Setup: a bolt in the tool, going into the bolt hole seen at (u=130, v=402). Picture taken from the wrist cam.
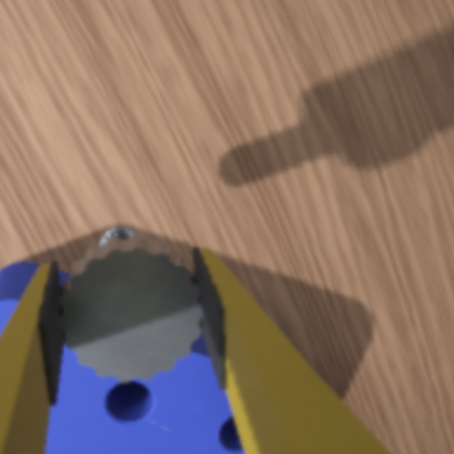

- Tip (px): (120, 248)
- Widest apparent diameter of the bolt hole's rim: 47 px
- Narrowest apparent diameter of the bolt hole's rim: 40 px
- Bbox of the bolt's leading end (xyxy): [98, 227, 142, 269]
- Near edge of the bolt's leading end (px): (119, 227)
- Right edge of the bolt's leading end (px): (142, 246)
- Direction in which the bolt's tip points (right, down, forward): [0.01, -0.31, 0.95]
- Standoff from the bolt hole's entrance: 4 mm
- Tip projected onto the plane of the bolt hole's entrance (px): (120, 244)
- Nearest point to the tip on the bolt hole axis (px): (130, 409)
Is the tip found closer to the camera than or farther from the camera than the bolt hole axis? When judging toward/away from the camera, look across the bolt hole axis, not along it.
Closer
